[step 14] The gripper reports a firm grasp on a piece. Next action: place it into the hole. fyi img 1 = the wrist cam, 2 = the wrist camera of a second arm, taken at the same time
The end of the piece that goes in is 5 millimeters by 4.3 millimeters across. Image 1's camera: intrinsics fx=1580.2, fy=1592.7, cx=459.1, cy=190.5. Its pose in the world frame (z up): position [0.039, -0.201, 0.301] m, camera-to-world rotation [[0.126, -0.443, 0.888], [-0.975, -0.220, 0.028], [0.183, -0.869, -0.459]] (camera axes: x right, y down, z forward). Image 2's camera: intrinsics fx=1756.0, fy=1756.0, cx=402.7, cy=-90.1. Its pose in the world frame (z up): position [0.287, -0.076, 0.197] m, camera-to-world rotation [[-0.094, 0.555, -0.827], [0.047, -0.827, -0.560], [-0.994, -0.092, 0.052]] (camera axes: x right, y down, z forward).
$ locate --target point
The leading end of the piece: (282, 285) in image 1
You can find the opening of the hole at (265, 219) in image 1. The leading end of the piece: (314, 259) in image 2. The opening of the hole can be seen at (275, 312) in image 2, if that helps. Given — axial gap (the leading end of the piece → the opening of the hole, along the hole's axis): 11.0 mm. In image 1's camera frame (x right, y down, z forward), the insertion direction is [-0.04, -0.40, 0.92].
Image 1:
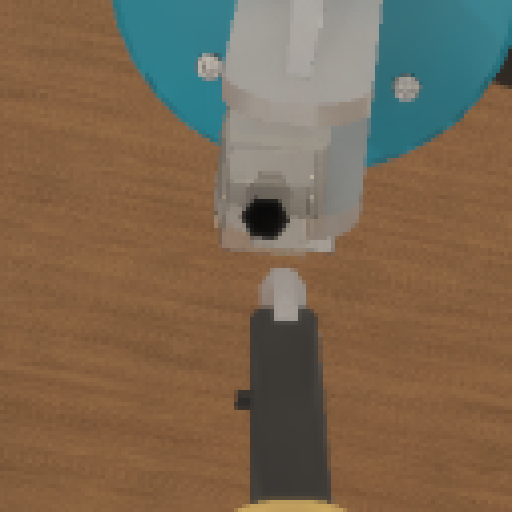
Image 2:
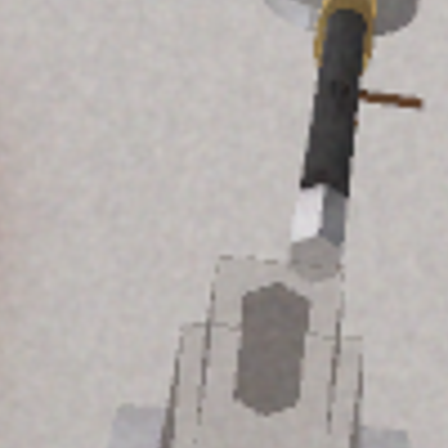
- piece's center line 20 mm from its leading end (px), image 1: (286, 385)
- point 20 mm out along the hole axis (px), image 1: (251, 299)
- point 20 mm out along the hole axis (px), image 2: (292, 163)
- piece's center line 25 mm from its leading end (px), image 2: (333, 117)
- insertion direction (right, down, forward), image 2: [0.00, 0.43, -0.90]
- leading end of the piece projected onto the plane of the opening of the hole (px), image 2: (307, 347)
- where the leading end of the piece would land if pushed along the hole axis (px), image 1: (288, 242)
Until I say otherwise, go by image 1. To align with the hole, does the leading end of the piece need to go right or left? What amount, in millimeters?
3.1 mm left
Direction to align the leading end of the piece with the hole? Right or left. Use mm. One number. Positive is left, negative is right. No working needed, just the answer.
3.1
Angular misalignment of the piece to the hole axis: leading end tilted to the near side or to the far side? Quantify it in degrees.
2° to the near side
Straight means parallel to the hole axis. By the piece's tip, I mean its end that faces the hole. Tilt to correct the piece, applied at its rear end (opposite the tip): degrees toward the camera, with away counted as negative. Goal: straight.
2°
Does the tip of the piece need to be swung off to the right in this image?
Yes.
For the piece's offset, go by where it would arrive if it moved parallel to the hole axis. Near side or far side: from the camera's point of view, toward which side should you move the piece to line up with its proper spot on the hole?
Near side
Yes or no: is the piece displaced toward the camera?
No
